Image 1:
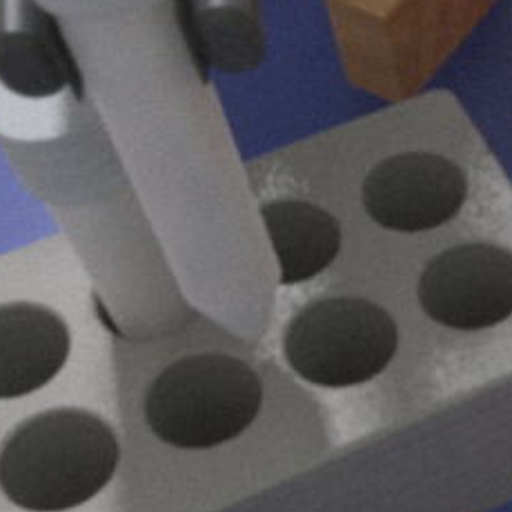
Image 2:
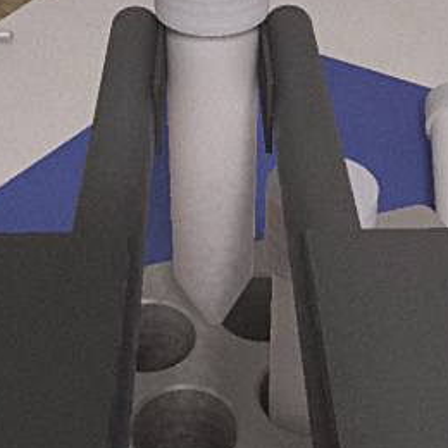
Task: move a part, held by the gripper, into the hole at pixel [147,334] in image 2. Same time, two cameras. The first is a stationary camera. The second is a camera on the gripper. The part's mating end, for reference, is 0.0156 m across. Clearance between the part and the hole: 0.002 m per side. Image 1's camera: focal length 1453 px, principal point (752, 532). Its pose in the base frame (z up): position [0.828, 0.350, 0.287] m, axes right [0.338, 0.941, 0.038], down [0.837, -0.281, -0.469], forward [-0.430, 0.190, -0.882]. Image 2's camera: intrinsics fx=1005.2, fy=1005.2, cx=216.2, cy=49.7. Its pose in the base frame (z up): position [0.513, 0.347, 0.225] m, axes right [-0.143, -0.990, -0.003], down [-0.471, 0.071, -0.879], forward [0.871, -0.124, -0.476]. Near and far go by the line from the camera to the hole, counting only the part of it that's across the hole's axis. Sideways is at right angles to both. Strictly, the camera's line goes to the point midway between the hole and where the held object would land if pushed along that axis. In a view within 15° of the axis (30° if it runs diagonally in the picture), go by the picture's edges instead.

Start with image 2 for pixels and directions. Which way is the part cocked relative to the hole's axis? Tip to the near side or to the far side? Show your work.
If it were straight, the part would be seen about 47° from end-on
It's seen about 43° from end-on
Its top leans 47 - 43 = 4° to the near side, so its tip points to the far side
Final answer: Far side
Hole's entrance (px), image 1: (340, 338)
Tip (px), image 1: (254, 334)
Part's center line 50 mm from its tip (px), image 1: (160, 107)
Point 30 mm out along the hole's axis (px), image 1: (300, 226)
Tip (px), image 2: (214, 317)
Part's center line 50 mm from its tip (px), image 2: (212, 117)
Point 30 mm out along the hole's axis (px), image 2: (142, 216)
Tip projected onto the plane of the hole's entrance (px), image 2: (214, 334)
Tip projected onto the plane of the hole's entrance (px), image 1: (261, 349)
